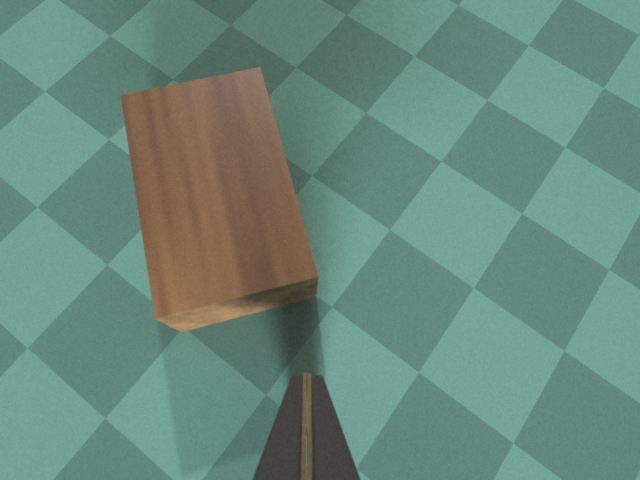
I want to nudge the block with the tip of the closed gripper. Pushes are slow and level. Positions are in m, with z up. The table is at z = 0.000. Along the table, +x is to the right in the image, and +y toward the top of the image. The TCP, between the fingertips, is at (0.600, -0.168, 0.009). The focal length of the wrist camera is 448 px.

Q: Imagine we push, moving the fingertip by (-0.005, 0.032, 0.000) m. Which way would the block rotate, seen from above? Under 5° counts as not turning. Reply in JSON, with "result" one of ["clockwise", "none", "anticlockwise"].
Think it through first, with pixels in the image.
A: The push goes from (306, 407) to (284, 255).
In the image, it goes mostly up.
The center of mass is at (221, 198).
The push's line passes right of the center of mass.
Pushing up, right of the center of mass, turns it counterclockwise.
Answer: {"result": "anticlockwise"}
